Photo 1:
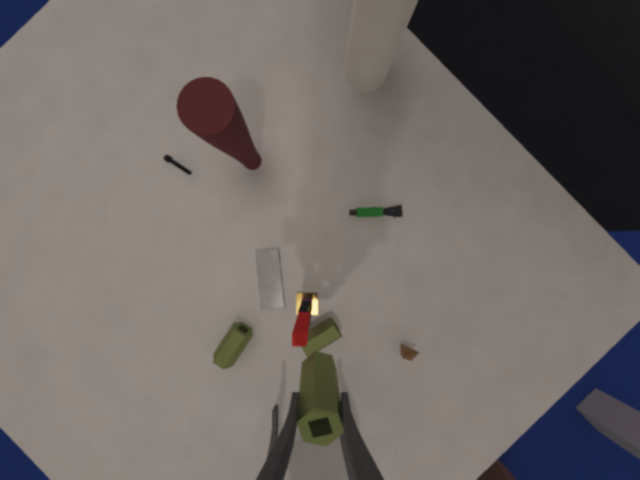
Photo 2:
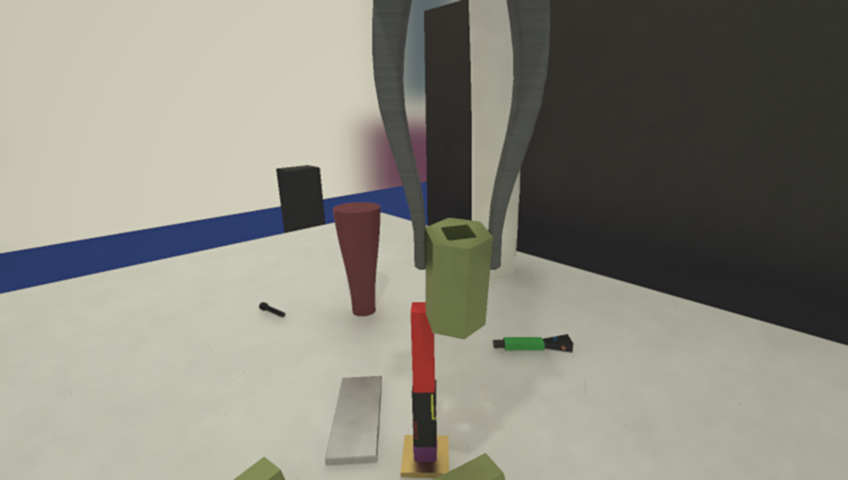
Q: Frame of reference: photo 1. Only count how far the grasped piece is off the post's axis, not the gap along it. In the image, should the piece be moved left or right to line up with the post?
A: Left
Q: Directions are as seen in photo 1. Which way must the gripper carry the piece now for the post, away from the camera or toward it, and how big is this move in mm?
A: Toward the camera, 19 mm.
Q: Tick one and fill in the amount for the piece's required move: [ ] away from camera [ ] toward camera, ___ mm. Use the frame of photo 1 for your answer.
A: Toward camera, 19 mm
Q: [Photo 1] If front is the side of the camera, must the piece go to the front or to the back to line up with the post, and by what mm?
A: To the front, 19 mm.
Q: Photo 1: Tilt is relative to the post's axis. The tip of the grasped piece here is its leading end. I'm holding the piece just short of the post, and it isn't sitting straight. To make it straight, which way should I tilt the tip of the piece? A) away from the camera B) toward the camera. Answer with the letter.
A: A
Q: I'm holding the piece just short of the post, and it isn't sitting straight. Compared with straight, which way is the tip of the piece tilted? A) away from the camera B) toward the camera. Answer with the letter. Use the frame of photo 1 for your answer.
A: B
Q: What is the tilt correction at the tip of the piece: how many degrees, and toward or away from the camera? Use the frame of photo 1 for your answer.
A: 11° away from the camera
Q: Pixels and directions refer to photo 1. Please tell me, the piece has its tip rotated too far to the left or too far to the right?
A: Too far to the left.
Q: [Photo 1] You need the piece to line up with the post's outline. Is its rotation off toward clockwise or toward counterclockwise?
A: It's off toward counterclockwise.
